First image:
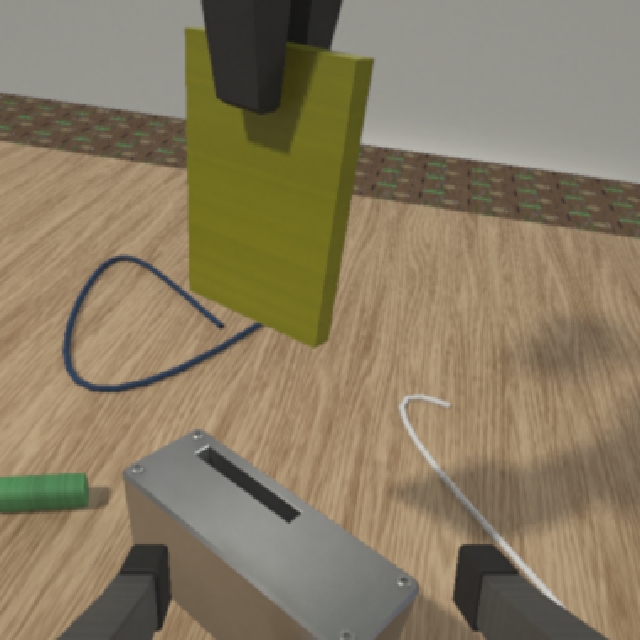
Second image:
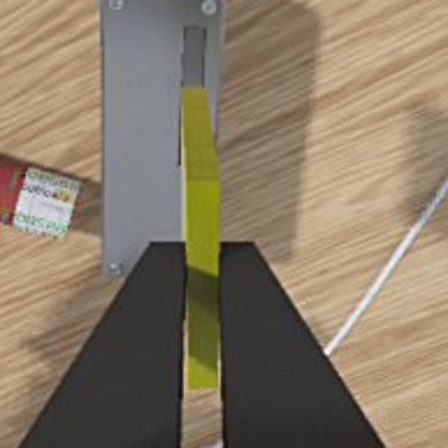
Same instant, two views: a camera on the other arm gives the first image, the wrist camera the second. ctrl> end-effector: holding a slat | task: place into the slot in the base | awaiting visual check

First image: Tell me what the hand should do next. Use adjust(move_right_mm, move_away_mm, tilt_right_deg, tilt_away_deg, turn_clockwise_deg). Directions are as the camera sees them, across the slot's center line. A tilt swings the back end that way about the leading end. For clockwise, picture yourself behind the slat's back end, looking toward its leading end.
adjust(0.3, -2.0, 0, -3, 3)
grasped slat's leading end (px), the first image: x=255, y=314
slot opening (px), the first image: x=246, y=481
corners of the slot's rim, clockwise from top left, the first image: x=194, y=453, x=208, y=445, x=302, y=512, x=288, y=522
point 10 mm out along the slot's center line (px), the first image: x=247, y=461
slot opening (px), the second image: x=191, y=100
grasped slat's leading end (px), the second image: x=193, y=174
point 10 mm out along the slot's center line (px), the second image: x=191, y=110
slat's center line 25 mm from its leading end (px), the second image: x=196, y=214
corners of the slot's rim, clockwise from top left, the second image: x=183, y=27, x=206, y=28, x=198, y=167, x=177, y=166
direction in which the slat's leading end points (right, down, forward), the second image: [-0.04, -0.45, 0.89]
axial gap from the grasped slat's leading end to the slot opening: 65.6 mm
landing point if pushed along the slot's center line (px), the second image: x=195, y=96
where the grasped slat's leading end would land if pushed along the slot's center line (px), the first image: x=245, y=478
